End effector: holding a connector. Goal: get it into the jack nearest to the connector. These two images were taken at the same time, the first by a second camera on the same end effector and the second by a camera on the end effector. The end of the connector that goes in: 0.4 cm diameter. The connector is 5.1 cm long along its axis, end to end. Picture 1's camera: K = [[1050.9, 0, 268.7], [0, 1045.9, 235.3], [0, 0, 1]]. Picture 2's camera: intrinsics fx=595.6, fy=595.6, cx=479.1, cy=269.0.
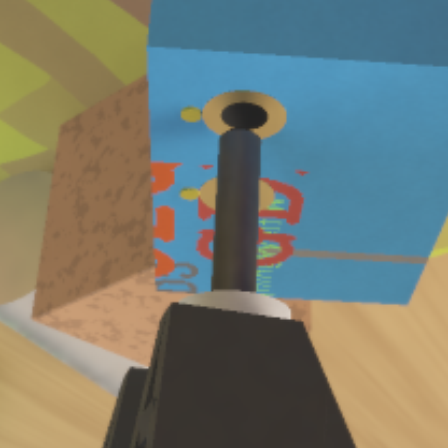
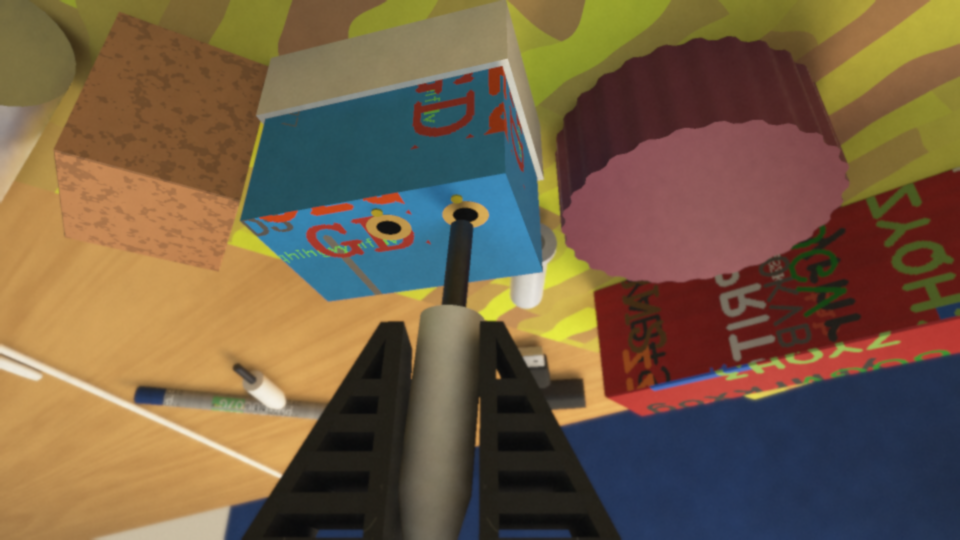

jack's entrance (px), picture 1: [244, 116]
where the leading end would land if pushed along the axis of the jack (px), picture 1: [241, 118]
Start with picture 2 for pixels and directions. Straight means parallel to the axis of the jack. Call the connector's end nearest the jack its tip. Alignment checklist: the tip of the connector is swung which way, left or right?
right
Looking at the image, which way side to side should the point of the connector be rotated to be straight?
Left
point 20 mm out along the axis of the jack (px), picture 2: [463, 319]
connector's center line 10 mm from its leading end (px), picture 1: [236, 230]
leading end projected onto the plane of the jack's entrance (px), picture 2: [462, 214]
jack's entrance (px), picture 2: [465, 214]
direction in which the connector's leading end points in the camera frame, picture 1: [0.03, -0.90, 0.43]
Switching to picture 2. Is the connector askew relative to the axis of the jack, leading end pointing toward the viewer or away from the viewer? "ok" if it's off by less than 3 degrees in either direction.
ok
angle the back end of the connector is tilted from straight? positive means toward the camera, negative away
-1.5°
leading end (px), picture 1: [240, 135]
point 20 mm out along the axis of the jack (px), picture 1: [236, 305]
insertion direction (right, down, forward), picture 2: [0.00, -0.86, 0.51]
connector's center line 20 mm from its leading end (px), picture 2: [451, 330]
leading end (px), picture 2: [462, 223]
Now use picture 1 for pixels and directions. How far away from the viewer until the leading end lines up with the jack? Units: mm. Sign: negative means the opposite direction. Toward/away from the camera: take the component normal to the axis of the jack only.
-0.4
